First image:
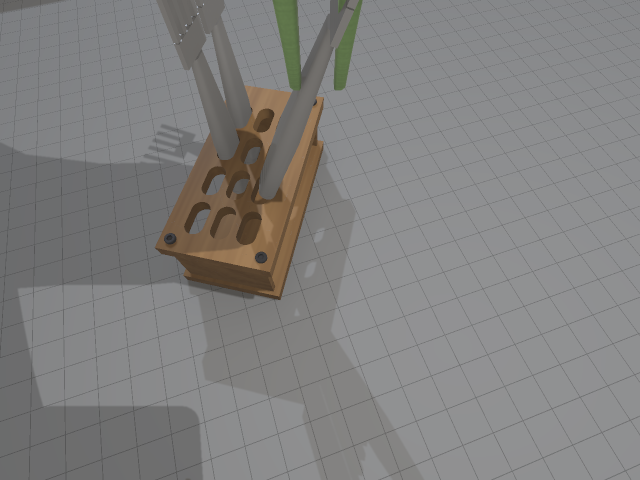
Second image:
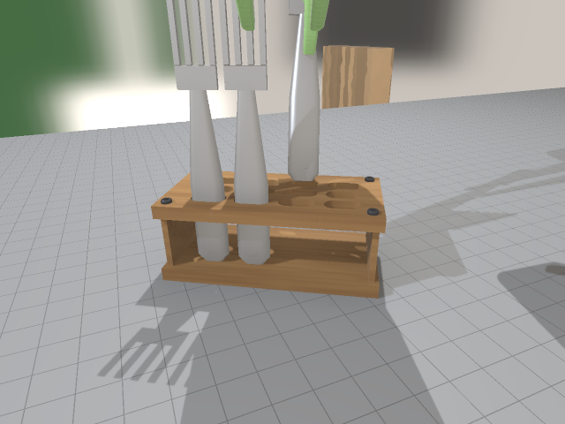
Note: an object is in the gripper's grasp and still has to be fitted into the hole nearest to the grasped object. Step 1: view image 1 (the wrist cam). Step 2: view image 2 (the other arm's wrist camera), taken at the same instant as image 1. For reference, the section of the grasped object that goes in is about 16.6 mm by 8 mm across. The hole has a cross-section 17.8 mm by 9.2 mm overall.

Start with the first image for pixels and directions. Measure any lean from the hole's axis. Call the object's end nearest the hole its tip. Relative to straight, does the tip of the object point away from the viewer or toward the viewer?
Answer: away
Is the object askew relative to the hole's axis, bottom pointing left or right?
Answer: Left
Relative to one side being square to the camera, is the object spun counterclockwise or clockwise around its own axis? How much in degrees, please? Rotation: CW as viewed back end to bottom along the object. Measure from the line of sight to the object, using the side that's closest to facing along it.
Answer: 14 deg counterclockwise
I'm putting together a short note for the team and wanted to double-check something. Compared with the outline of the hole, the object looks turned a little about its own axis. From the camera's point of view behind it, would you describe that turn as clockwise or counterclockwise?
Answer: Counterclockwise
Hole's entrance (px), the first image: (262, 189)
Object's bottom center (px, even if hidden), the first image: (266, 188)
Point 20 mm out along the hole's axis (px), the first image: (255, 162)
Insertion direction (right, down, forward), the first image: [0.01, 0.43, 0.90]
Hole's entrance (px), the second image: (302, 184)
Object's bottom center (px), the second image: (302, 180)
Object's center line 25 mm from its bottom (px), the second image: (303, 134)
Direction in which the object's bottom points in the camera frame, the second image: [-0.02, 1.00, 0.07]
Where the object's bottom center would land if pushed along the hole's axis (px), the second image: (302, 182)
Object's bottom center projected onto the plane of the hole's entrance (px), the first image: (266, 189)
